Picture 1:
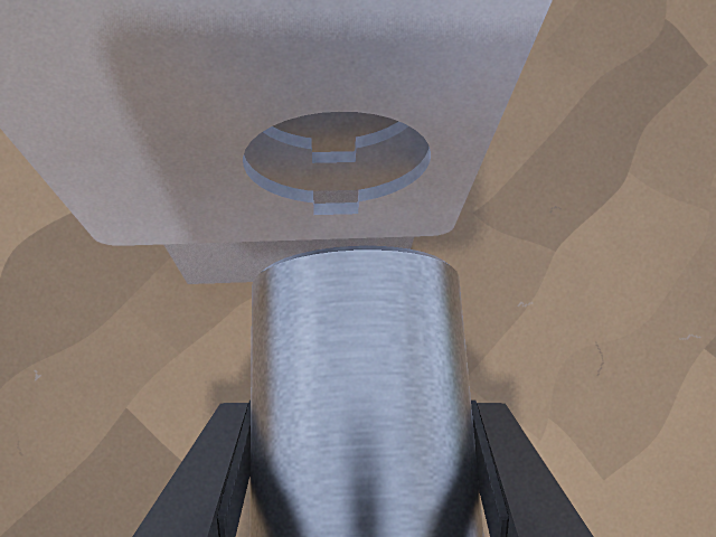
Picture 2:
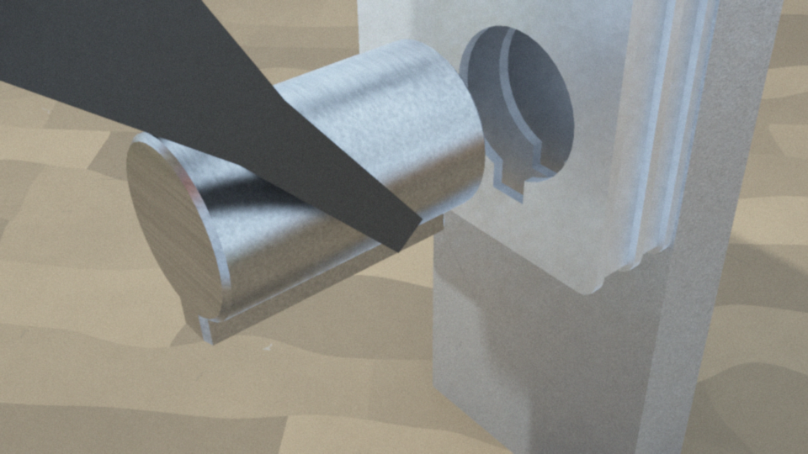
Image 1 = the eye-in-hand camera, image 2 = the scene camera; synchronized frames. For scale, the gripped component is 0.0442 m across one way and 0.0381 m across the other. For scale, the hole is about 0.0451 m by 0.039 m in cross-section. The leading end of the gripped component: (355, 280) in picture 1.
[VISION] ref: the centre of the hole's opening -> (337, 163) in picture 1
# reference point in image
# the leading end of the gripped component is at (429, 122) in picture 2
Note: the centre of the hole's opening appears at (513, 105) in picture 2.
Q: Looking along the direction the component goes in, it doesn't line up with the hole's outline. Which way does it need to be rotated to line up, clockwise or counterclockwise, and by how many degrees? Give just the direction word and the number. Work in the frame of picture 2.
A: clockwise 2.7

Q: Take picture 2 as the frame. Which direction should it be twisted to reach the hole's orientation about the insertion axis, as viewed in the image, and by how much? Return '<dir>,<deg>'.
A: clockwise,2.7

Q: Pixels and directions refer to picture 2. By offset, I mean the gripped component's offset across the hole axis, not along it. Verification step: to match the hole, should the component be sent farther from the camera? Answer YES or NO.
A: YES

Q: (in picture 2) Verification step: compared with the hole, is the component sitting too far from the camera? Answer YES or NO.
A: NO

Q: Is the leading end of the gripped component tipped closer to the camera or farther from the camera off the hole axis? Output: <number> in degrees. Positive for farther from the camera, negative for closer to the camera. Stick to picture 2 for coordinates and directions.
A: -0.8
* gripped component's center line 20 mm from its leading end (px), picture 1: (360, 387)
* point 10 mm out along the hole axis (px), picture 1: (339, 207)
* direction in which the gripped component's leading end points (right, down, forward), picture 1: [-0.04, -0.94, 0.33]
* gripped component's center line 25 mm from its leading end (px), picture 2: (336, 162)
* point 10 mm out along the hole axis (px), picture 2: (482, 119)
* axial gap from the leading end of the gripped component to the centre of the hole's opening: 28.0 mm
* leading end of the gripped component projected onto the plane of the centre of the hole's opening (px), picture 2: (521, 84)
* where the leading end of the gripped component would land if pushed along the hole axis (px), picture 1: (348, 147)

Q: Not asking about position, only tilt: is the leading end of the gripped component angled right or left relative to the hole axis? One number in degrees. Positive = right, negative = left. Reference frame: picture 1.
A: 0.5

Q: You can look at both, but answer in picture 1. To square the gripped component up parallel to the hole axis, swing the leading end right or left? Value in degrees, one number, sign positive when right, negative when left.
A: -0.5

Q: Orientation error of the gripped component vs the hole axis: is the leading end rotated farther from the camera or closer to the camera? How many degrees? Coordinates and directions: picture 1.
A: 0.7° closer

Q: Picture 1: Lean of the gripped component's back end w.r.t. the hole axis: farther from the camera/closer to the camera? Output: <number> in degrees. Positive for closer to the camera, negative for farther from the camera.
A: -0.7
